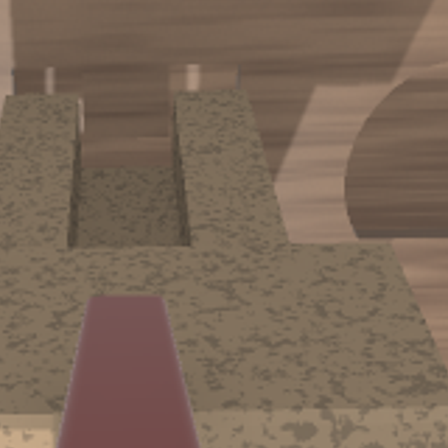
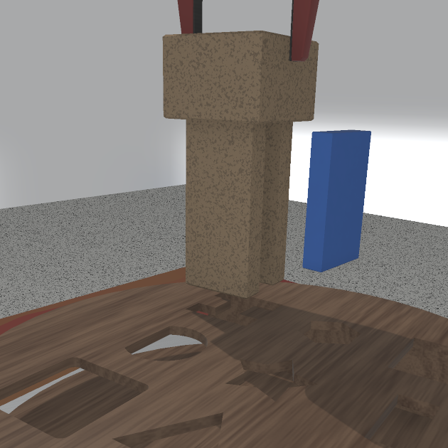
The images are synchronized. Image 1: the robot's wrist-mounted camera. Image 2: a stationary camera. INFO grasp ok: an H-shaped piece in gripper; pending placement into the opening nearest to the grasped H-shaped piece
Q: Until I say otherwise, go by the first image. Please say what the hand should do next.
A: It's lined up and straight, so push it straight in.
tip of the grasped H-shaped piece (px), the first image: (127,210)
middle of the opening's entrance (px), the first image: (127,182)
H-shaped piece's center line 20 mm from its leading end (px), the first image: (128,252)
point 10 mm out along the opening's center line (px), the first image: (127,200)
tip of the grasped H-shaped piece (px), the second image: (235,282)
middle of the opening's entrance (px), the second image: (234,306)
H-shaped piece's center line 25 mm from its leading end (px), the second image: (236,240)
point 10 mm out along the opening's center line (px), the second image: (235,290)
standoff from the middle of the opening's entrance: 14.9 mm
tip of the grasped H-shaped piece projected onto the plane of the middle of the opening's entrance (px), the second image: (234,306)
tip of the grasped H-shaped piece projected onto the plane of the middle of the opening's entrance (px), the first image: (127,182)
